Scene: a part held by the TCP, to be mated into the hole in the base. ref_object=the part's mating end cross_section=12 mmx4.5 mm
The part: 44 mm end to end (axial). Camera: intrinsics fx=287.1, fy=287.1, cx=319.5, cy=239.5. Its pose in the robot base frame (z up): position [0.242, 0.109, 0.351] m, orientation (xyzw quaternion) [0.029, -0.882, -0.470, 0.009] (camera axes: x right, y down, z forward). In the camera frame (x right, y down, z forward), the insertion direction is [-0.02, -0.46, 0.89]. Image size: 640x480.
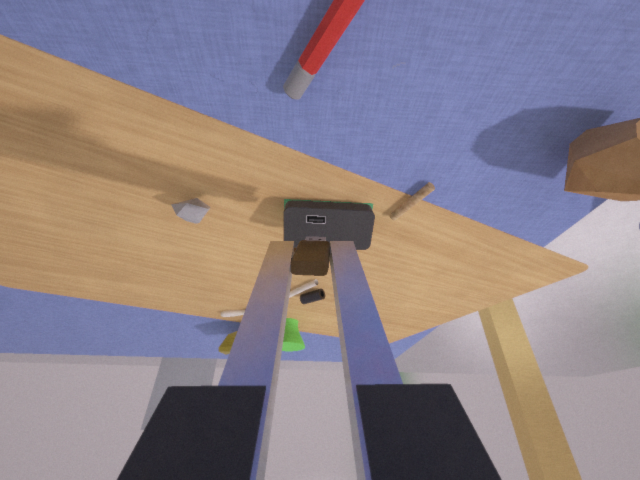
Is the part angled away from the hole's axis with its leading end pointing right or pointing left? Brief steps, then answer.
Leading end at (316, 240)
30 mm back along its center line: (311, 257)
If it were straight, that would be at (316, 267)
The difference has a component of 4.5 px left
At about 2.01 px/mm, that's 4.5 / 2.01 = 2.2 mm
Its back end leans asin(2.2 / 30) = 4° that way, so its leading end points right
So: Right
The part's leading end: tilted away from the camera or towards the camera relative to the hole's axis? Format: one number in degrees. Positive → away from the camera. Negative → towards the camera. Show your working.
If it were straight, the part would be seen about 28° from end-on
It's seen about 17° from end-on
Its back end leans 28 - 17 = 11° towards the camera, so its leading end points away from the camera
So: 11
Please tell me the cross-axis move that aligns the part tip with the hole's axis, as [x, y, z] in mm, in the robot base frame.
[-0.1, -1.8, -1.0]
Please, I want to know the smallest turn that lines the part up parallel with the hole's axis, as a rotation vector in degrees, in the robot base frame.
[-11, -4, -2]
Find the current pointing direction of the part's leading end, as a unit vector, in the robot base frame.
[-0.09, 0.63, -0.77]
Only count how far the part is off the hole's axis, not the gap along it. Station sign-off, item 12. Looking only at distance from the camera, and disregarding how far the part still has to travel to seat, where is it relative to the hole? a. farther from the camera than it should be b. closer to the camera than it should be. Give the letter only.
a
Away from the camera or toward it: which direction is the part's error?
Away from the camera.
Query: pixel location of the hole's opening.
(316, 219)
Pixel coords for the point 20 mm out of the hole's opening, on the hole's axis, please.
(316, 232)
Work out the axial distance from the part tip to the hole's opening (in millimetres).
25.8
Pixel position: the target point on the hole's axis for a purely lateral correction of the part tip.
(316, 237)
